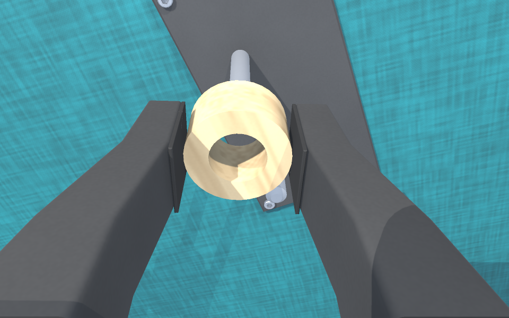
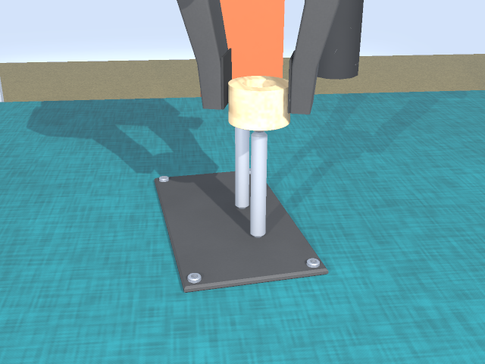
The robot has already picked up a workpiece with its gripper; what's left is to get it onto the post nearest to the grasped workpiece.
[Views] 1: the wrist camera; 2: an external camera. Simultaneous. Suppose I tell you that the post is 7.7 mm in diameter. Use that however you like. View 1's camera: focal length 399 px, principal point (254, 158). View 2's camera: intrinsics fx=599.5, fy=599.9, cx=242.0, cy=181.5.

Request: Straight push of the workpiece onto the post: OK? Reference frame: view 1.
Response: Yes. It's lined up and straight, so guide it straight on.

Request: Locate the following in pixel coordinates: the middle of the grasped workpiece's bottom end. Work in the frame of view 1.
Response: (238, 124)

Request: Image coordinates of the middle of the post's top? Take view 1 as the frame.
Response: (239, 122)

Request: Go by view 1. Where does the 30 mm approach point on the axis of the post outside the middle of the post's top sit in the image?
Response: (238, 181)

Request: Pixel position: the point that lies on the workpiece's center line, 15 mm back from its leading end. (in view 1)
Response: (238, 152)

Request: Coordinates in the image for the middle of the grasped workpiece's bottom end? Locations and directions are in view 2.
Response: (259, 121)

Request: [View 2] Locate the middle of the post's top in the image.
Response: (259, 131)

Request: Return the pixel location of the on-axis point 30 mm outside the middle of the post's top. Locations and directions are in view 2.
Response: (260, 67)

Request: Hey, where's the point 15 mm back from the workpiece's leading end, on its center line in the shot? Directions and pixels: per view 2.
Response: (259, 89)

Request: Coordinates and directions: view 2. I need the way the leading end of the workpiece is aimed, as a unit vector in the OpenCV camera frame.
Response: [0.00, 0.92, 0.40]

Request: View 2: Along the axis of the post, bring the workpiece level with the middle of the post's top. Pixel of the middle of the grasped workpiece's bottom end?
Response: (259, 132)

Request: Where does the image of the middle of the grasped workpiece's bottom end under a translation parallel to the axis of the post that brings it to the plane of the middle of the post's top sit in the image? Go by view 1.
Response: (238, 115)
